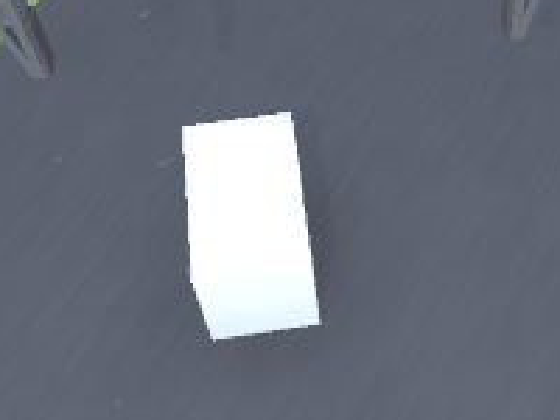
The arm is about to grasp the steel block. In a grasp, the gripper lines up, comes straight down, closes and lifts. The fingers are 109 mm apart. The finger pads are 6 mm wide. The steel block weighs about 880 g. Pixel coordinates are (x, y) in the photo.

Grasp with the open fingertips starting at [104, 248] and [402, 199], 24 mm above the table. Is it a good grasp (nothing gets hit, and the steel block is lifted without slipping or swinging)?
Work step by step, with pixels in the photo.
Way in: clear.
The fingers overlap it by 21 mm from their tips.
Width at the pads: 39 mm
Once gripped, the pads press on it head-on.
Weight: about 880 g
Center of mass: [251, 225], 2 mm horizontally from the middle of where it's gripped
The pads can hold that.
Answer: Yes.
